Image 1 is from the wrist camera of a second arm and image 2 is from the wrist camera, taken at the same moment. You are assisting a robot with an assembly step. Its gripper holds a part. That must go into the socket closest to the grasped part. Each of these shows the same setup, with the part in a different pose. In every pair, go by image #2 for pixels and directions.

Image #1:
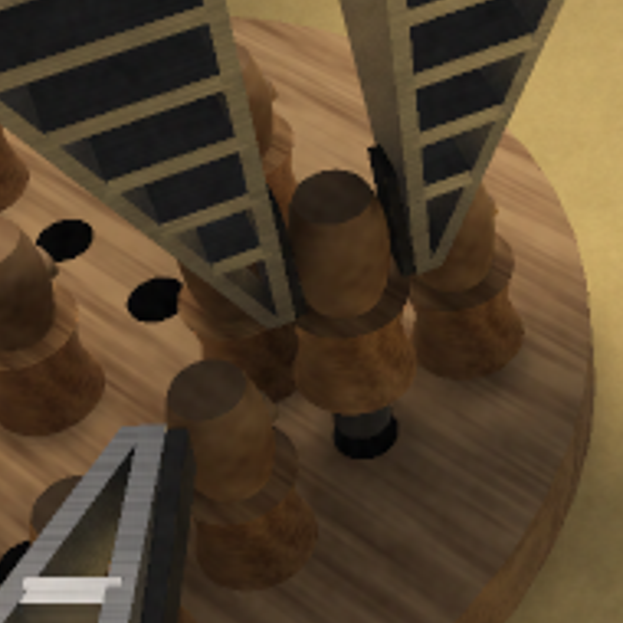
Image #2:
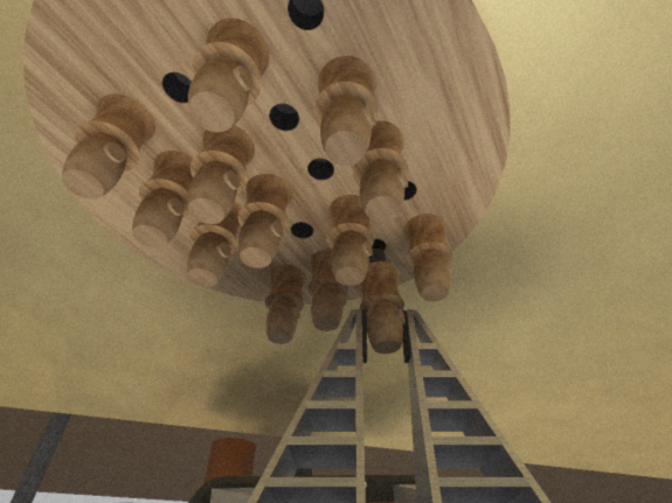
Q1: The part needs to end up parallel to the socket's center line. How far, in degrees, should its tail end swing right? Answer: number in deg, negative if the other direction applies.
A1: -4

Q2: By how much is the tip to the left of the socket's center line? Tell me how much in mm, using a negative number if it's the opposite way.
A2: 0.0
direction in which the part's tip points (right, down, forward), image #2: [-0.06, -0.77, 0.63]

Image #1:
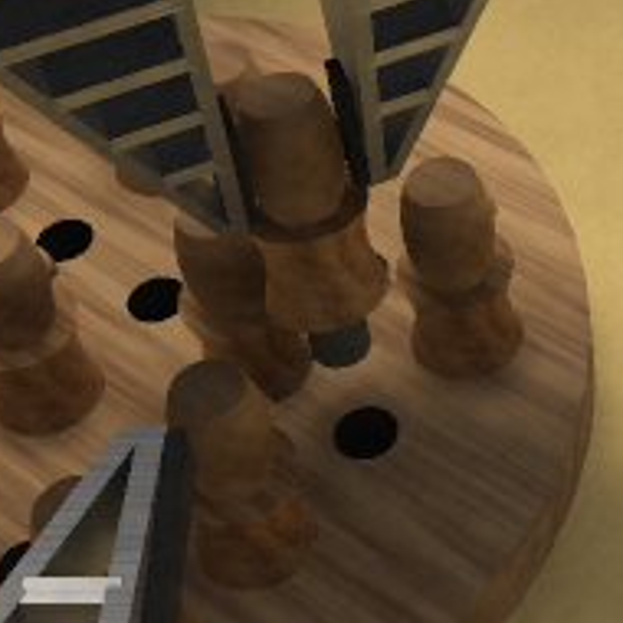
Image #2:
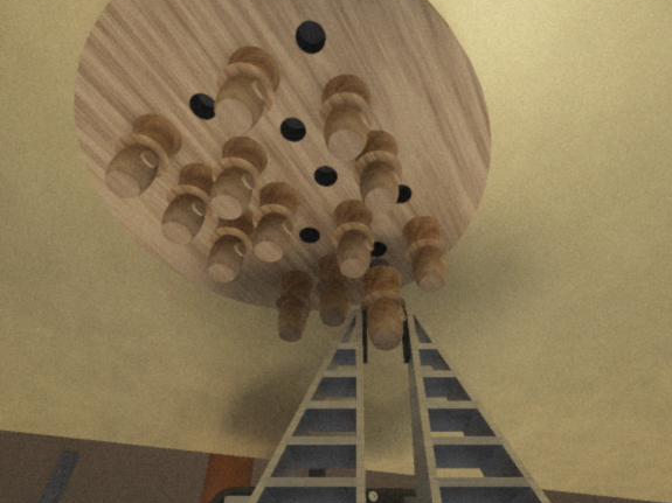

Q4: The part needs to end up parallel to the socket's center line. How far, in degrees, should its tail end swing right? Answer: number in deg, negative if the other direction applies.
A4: -1

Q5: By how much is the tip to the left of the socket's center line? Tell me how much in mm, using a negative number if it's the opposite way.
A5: -0.3
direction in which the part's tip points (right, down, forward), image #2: [-0.01, -0.60, 0.80]

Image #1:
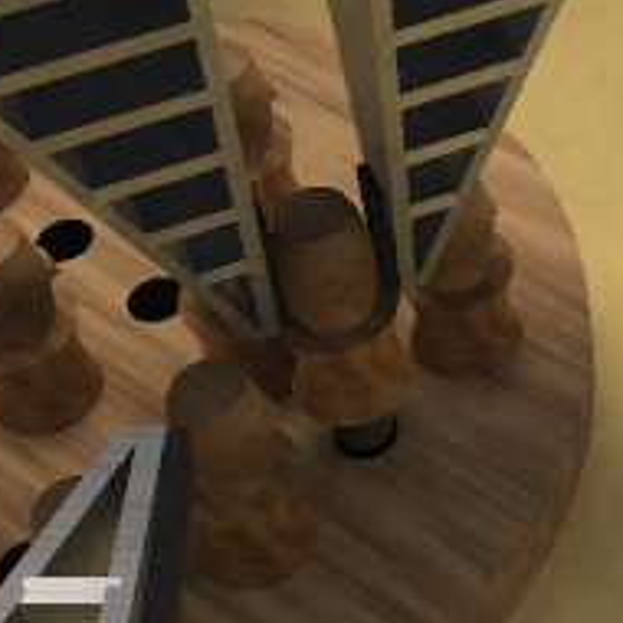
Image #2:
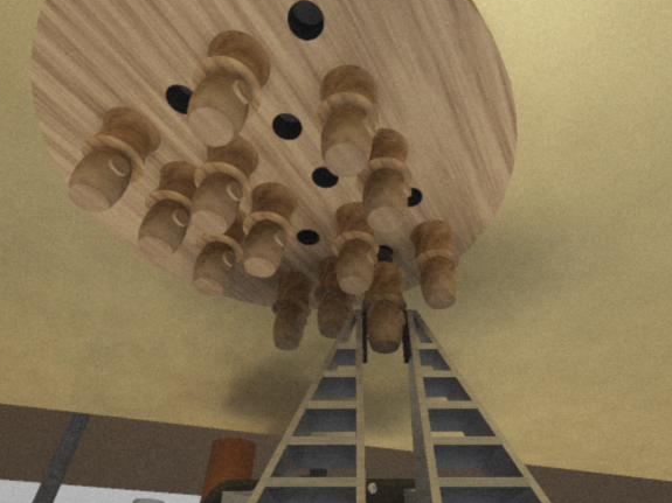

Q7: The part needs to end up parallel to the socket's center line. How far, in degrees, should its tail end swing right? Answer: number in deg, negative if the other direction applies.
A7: 0

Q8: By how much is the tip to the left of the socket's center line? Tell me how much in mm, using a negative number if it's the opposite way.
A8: -0.1
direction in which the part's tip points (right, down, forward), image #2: [0.02, -0.77, 0.64]

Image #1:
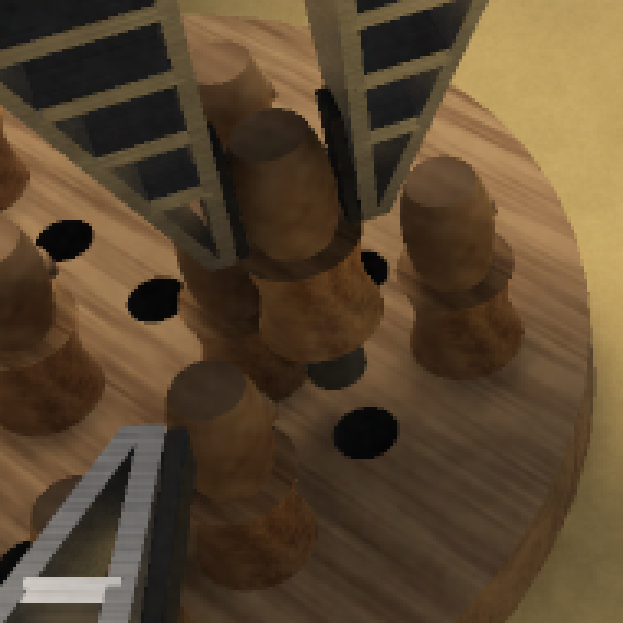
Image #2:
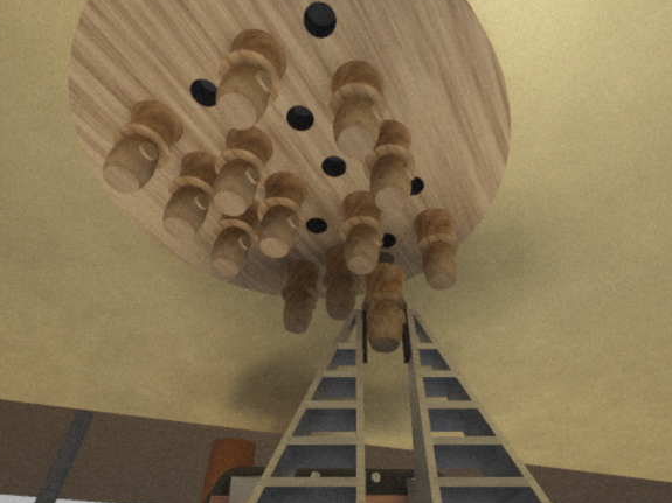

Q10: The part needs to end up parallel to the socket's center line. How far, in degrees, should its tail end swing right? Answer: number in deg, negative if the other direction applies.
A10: 1

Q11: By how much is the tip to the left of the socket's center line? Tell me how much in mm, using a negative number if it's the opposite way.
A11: 1.0
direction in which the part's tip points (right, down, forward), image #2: [0.04, -0.72, 0.70]
